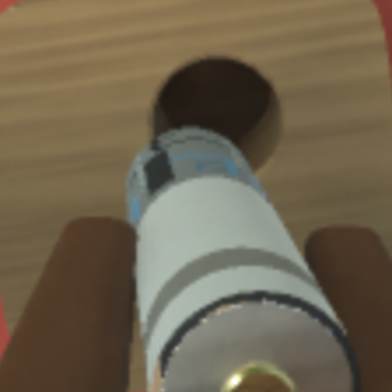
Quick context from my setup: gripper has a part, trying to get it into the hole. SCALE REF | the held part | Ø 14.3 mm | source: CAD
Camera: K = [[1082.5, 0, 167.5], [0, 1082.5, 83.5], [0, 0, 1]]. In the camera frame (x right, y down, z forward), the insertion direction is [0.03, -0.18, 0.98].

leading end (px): (188, 189)
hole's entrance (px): (217, 122)
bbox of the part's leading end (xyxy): [125, 127, 251, 250]
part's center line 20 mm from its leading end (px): (208, 247)
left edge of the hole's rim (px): (152, 122)
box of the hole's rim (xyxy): [152, 58, 282, 185]
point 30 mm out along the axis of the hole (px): (223, 187)
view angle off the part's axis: 17°
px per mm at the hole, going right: 7.9
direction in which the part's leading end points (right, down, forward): [-0.07, -0.18, 0.98]
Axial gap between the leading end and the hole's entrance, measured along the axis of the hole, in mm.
Can't tell exactly when looking along the axis: roughly 15 to 30 mm. A look from the side would settle it.
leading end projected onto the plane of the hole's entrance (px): (189, 152)
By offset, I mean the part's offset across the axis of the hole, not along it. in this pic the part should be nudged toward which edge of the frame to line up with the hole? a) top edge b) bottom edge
a
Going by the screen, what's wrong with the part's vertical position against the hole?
It's low
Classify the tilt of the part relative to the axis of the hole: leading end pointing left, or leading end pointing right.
left
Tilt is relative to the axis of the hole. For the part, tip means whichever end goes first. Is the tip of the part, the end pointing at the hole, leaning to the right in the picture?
No
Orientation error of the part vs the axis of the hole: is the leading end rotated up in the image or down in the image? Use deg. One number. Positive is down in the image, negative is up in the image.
0
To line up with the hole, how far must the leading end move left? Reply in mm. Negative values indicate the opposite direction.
-3.5
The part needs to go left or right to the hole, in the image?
Right
